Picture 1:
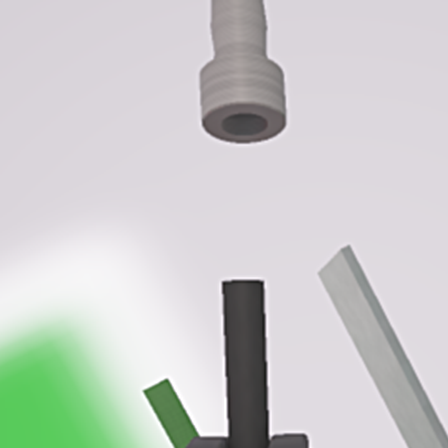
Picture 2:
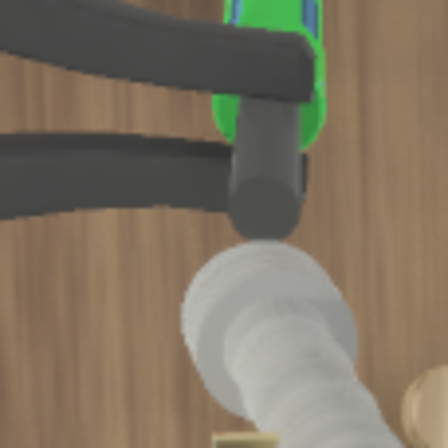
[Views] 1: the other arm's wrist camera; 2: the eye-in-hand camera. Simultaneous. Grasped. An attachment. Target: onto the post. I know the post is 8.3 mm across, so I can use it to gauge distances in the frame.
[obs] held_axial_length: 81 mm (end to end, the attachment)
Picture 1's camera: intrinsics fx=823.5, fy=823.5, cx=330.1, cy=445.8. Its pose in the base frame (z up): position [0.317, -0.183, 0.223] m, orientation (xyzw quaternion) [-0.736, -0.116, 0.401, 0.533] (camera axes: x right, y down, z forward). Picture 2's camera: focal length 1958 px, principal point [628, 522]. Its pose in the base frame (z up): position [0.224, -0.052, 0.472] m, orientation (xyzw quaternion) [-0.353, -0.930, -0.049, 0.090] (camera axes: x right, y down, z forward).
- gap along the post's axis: 29.0 mm
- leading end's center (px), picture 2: [260, 315]
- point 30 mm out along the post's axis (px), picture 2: [259, 306]
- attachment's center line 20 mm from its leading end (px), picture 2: [300, 389]
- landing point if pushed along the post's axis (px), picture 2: [264, 221]
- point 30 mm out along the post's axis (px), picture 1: [237, 119]
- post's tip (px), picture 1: [243, 281]
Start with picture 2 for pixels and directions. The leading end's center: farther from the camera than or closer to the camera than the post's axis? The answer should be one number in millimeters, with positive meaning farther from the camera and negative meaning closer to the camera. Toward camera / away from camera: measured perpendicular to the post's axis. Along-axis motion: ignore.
1.4
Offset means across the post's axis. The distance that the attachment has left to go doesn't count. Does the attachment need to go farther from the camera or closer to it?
Closer to the camera, by 1.4 mm.
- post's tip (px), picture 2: [264, 210]
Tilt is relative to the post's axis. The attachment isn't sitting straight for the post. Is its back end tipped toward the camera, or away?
Toward
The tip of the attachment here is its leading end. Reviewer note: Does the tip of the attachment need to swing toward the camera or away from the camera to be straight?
The tip needs to swing 2° toward the camera.
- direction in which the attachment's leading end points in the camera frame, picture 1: [0.06, 0.99, -0.09]
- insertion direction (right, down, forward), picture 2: [-0.15, -0.47, 0.87]
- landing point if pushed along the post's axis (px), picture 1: [250, 281]
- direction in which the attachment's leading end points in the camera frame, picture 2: [-0.35, -0.44, 0.83]
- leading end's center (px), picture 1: [244, 124]
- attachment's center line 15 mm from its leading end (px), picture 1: [240, 49]
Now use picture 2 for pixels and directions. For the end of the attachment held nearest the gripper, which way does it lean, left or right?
right
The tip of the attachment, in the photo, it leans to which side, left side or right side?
left
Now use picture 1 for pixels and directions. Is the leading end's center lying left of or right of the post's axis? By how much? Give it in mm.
1.4 mm right
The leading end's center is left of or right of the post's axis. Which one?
right
